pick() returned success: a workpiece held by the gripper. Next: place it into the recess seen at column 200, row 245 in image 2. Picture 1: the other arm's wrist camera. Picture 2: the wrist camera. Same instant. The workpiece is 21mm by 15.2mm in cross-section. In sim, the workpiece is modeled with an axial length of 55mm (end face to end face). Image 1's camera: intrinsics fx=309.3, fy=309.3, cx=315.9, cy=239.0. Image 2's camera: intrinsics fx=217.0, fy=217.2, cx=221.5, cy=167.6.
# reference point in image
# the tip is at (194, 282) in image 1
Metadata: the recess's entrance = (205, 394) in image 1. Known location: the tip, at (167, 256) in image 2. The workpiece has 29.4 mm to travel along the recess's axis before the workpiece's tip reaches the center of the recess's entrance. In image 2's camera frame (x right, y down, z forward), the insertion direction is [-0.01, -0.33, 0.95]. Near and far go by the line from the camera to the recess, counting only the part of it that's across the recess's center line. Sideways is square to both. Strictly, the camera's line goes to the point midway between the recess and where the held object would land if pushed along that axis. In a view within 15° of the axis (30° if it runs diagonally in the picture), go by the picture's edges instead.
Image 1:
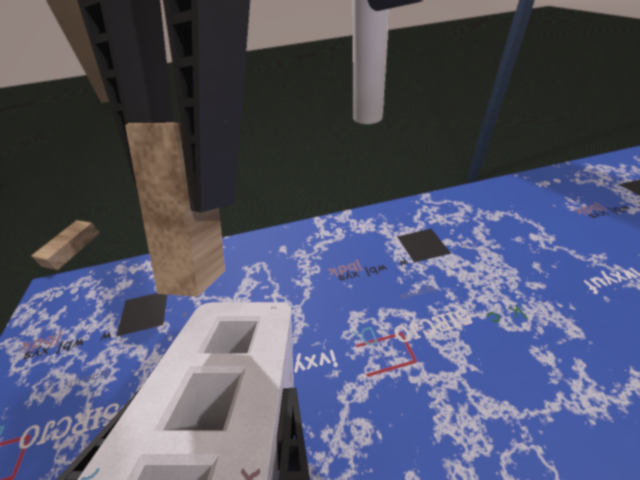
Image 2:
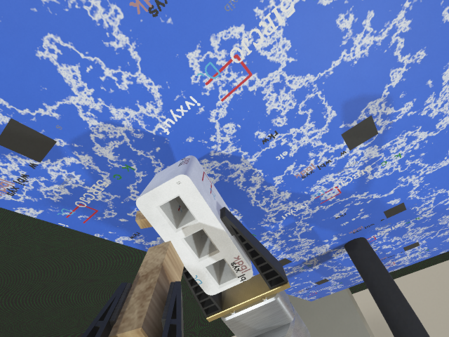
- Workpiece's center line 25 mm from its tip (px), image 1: (184, 217)
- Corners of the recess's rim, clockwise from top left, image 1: (192, 369), (240, 369), (222, 426), (162, 426)
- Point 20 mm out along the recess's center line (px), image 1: (198, 343)
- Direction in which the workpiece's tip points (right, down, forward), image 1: [0.01, 0.95, 0.32]
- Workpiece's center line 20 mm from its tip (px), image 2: (158, 281)
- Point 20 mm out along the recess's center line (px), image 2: (198, 264)
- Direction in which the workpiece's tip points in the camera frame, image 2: [-0.01, -0.33, 0.94]
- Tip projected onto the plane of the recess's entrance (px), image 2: (175, 229)
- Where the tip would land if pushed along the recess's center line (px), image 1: (203, 349)
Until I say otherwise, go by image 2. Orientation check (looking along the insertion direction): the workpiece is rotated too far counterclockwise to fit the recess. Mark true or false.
False
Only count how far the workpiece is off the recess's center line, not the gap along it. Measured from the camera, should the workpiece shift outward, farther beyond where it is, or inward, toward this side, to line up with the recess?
Outward
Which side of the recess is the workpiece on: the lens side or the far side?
the lens side
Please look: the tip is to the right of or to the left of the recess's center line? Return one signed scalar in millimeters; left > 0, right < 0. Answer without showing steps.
+22.1
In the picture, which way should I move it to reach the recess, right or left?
right
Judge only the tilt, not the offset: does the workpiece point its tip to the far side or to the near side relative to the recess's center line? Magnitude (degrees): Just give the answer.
0 degrees
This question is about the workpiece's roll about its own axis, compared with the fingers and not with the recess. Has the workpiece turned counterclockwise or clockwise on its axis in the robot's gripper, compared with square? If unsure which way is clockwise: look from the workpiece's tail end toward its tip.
Counterclockwise
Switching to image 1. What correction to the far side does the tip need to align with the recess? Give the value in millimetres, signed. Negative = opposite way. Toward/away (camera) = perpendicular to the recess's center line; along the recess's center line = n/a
-24.6
